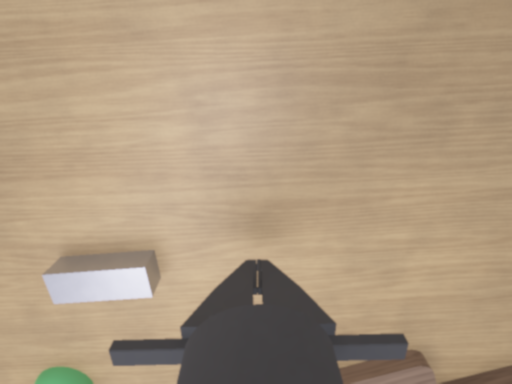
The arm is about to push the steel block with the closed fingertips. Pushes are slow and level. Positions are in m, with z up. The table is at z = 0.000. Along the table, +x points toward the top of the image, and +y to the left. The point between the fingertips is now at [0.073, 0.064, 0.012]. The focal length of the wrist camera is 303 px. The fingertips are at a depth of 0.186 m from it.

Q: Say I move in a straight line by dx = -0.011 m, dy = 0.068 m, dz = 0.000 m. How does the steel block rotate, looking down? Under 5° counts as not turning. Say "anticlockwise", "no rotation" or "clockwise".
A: no rotation

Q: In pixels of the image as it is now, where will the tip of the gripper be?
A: [147, 277]

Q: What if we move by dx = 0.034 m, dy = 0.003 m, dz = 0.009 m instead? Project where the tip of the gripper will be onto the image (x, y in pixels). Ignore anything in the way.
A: [252, 218]

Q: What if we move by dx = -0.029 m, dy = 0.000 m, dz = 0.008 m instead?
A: [256, 308]

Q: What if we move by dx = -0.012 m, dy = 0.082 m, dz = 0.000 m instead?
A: [125, 278]

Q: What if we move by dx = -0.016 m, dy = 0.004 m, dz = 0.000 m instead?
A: [249, 283]

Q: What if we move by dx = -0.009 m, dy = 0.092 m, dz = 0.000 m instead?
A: [109, 274]
